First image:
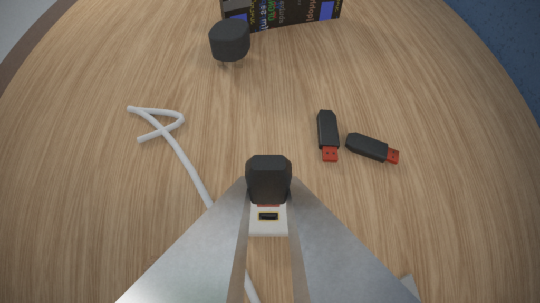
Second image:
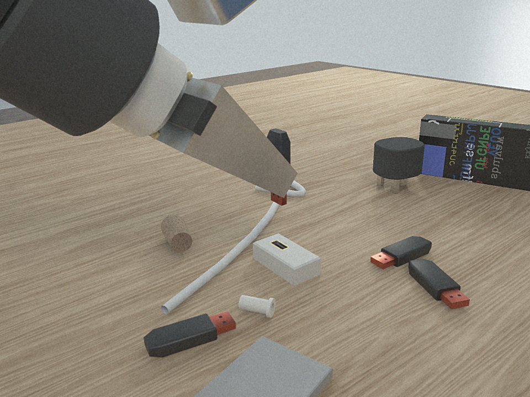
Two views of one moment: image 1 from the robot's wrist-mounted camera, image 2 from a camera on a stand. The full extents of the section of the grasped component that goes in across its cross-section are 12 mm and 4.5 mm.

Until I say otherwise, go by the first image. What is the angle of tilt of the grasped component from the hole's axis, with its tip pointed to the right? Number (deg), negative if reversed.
0

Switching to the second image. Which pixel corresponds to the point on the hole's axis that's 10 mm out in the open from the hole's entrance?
(279, 232)

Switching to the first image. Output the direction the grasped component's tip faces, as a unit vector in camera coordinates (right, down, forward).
[-0.01, 0.48, 0.88]

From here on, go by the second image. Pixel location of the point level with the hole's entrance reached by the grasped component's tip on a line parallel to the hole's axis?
(279, 244)

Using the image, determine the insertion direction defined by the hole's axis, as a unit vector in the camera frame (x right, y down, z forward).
[0.02, 0.92, 0.40]

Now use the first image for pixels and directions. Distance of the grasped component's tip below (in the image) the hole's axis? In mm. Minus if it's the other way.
0.0

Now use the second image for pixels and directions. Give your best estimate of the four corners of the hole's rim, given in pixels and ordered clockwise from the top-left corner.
(270, 242), (276, 240), (288, 247), (282, 249)

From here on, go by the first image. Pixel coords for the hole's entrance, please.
(268, 216)

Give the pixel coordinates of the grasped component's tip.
(268, 203)

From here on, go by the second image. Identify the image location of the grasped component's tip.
(278, 202)

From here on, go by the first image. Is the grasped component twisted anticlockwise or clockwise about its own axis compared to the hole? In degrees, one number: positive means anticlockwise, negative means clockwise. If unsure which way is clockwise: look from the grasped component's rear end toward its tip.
0

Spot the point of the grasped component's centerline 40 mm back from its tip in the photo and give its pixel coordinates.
(268, 172)

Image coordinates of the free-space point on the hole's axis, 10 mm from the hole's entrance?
(268, 212)

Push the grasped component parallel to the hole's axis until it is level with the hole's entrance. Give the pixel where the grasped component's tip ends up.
(268, 216)

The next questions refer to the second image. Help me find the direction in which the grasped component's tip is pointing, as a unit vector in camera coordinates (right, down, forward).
[0.02, 0.92, 0.39]

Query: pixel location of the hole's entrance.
(279, 245)

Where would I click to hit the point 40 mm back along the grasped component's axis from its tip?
(278, 144)
